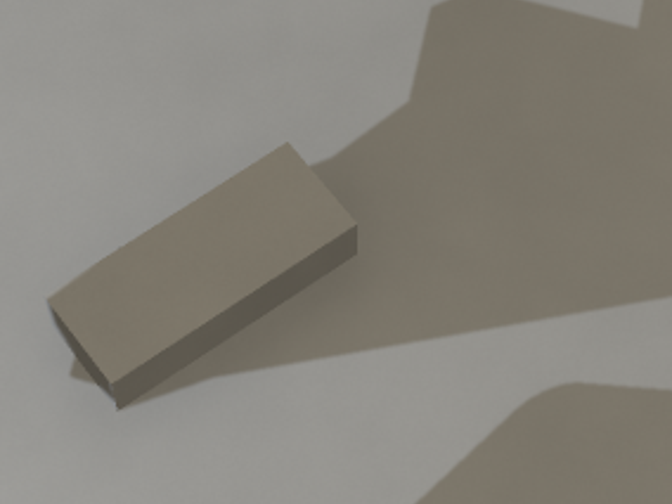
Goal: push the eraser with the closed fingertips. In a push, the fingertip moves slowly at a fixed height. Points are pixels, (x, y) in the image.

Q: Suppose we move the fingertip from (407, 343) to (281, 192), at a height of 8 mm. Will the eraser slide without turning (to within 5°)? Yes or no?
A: No
